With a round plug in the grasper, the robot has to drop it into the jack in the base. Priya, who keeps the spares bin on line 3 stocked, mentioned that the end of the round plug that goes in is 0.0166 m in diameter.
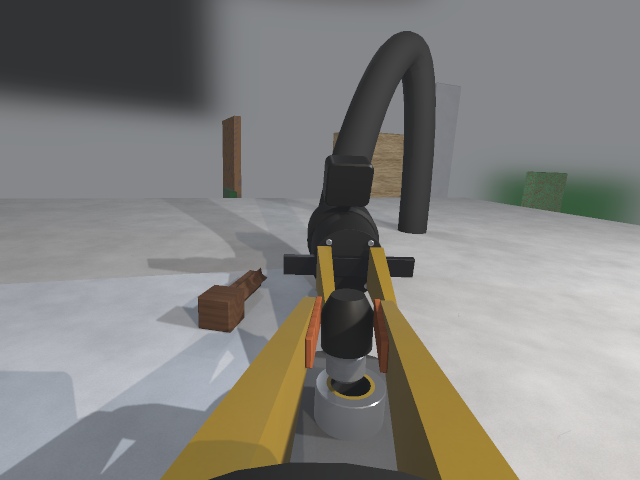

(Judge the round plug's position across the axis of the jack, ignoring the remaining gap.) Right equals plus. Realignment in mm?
2.4 mm

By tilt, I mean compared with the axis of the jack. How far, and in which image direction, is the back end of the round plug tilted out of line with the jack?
2° to the left
